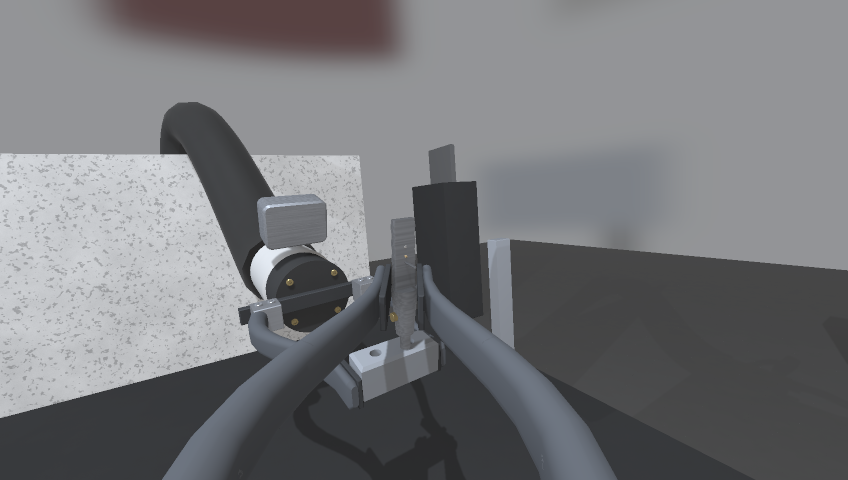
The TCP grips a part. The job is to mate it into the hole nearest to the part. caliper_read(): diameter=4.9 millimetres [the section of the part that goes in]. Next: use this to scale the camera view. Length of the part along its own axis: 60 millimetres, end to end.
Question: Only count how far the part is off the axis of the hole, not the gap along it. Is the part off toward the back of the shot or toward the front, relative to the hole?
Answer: Toward the front
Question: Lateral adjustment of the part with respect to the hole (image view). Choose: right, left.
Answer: Right
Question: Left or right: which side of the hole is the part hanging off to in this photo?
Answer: left
